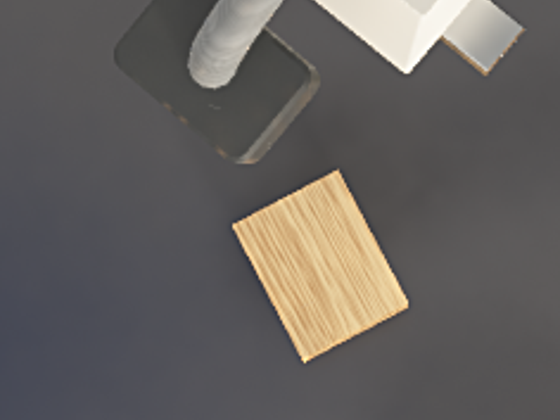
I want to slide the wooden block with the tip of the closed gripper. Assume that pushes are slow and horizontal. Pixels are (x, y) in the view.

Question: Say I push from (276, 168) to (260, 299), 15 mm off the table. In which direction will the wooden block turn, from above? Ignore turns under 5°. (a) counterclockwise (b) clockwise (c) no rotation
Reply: a
